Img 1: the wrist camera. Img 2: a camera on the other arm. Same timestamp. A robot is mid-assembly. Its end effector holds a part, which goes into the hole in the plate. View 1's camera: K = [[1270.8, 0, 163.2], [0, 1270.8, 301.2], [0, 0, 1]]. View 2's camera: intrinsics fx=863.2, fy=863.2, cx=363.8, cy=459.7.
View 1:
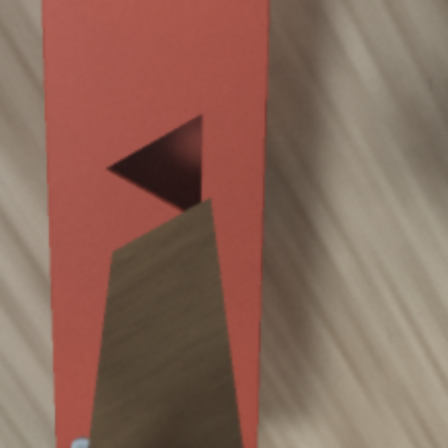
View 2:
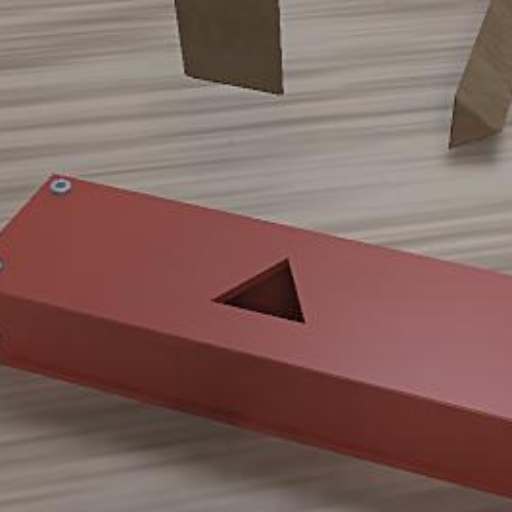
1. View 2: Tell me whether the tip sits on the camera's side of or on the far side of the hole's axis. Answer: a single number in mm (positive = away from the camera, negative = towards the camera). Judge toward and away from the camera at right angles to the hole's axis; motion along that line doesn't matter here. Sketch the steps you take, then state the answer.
View 2: tip at [245, 73], hole at [267, 293]
View 1: tip at [177, 250], hole at [169, 168]
Let g be the gap along the axis, d the offset away from view 2's camera, and s the offset to the right in view 2
s ≈ -0.9 mm
In view 2 it looks 35.4 mm out along the axis: 0.75 g + 0.66 d = 35.4
In view 1 it looks 0.9 mm across the axis (right is positive): -0.92 d - 0.39 s = 0.9
Solving: g = 47.7 mm, d = -0.6 mm
Answer: -0.6
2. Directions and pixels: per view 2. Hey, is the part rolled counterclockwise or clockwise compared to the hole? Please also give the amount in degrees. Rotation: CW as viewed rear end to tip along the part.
0°
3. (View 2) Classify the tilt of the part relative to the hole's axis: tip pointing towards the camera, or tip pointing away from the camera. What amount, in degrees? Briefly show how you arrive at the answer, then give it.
Tip at [245, 73]
10 mm back along its center line: [240, 11]
If it were straight, that would be at [240, 11]
The difference has a component of 0.0 px away from the camera
At about 3.1 px/mm, that's 0.0 / 3.1 = 0.0 mm
Its rear end leans asin(0.0 / 10) = 0° that way
Answer: 0°
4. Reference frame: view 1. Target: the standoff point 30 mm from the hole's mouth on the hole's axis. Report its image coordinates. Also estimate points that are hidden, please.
[170, 213]
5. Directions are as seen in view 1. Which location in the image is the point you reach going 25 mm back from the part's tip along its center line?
[179, 308]
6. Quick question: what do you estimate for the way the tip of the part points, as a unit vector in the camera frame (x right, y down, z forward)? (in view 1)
[0.00, -0.34, 0.94]
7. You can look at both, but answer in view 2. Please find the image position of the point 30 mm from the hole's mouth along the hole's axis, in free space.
[258, 166]
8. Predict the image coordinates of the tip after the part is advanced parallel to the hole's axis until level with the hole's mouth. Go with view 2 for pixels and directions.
[263, 295]
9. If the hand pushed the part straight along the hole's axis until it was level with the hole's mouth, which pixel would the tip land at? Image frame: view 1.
[174, 171]
